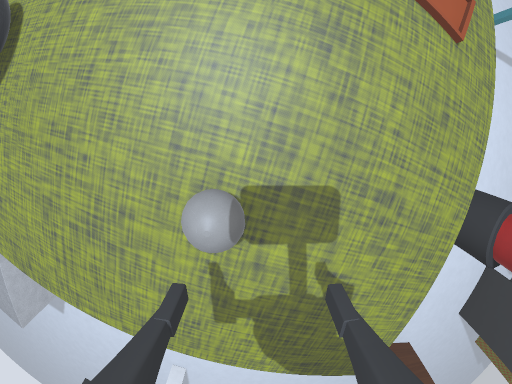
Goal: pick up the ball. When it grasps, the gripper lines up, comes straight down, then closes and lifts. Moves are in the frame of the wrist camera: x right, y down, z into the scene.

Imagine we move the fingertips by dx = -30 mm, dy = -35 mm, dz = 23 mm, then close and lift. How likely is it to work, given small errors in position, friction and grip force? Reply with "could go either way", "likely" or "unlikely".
could go either way

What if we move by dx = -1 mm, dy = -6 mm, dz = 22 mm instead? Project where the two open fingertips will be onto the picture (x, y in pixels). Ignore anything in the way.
(193, 270) and (315, 270)

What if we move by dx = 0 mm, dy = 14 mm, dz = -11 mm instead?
(184, 320) and (329, 321)

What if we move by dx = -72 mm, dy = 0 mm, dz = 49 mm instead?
(125, 259) and (216, 267)

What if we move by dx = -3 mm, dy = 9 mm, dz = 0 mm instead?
(184, 305) and (320, 306)
